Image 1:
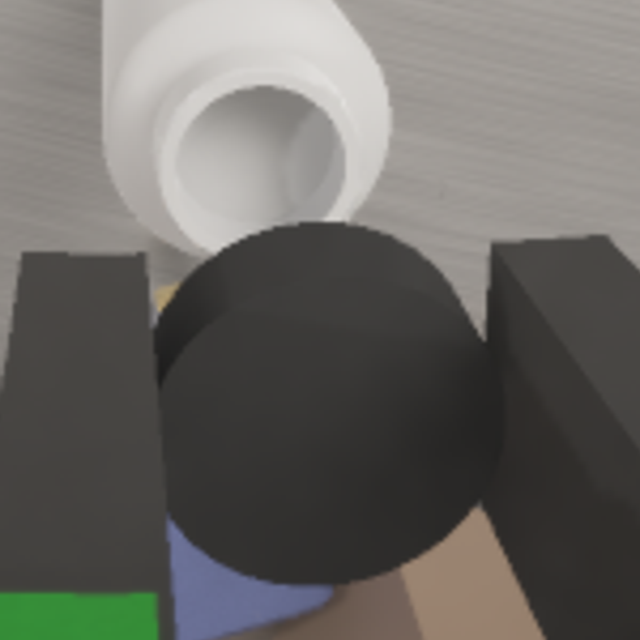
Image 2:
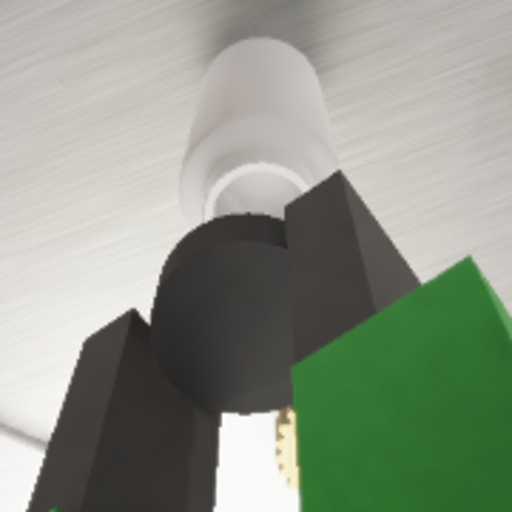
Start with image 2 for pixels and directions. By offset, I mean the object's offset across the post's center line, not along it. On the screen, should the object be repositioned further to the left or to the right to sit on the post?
It should be repositioned further to the right.
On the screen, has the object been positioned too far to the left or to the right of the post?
It has been positioned too far to the left.
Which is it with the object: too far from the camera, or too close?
Too close to the camera, 3.2 mm.
